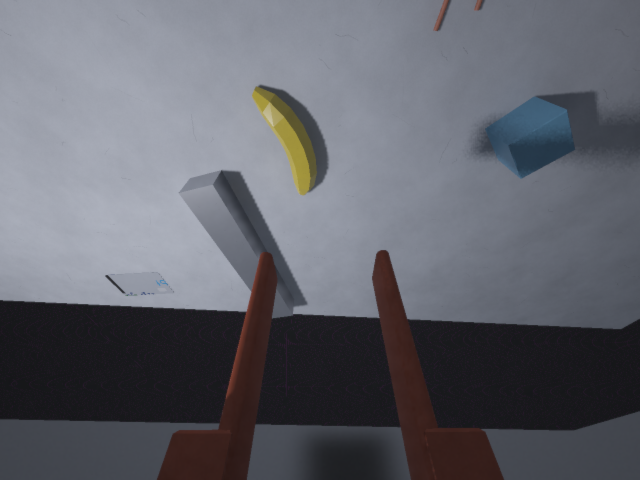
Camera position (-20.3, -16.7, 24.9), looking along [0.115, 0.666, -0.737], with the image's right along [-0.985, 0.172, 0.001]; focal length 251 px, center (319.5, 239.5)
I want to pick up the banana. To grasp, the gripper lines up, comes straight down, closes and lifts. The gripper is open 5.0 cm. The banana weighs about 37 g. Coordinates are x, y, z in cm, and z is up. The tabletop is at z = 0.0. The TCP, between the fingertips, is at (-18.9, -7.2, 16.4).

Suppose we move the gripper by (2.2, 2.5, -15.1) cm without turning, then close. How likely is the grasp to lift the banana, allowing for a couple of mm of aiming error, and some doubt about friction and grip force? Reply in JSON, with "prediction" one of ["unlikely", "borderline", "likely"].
{"prediction": "borderline"}

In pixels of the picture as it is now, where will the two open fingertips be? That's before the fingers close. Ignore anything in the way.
(280, 174) and (329, 173)

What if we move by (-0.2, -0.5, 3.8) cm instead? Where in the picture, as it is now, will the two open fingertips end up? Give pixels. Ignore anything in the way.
(262, 332) and (393, 331)

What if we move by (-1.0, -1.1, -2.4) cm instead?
(293, 218) and (385, 216)
